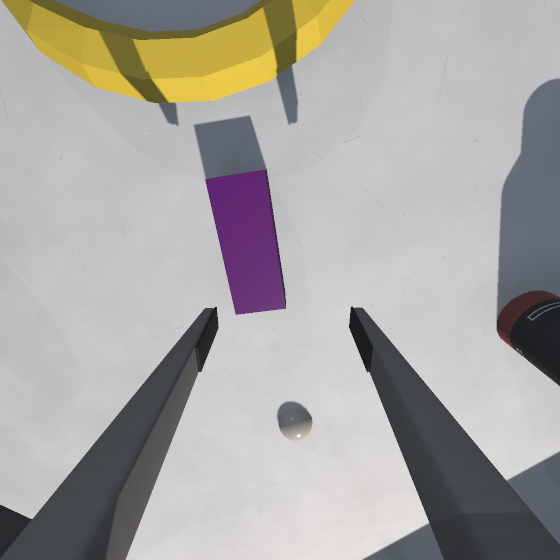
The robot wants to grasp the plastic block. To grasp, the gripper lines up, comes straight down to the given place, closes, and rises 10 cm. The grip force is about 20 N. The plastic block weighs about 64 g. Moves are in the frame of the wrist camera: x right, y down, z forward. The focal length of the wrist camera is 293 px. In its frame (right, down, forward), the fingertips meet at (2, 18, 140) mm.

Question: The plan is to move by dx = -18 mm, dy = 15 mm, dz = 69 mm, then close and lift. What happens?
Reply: The fingers miss it, and close on air.

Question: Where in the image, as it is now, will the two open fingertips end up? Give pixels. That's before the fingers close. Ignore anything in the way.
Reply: (213, 326) and (301, 326)

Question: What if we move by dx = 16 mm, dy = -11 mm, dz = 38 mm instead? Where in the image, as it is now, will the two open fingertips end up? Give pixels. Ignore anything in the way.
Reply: (258, 291) and (361, 291)

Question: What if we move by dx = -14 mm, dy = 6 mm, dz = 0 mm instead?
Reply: (189, 330) and (320, 330)

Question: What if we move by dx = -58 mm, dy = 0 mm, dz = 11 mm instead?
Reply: (109, 314) and (231, 314)

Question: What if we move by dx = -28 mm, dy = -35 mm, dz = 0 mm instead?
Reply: (159, 244) and (291, 243)

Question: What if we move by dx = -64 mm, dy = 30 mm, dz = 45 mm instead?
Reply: (132, 355) and (231, 355)

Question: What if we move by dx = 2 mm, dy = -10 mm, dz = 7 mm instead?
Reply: (225, 295) and (351, 295)

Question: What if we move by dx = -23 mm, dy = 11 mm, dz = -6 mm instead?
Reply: (165, 343) and (302, 343)

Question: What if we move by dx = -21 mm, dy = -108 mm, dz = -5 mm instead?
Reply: (171, 85) and (307, 84)
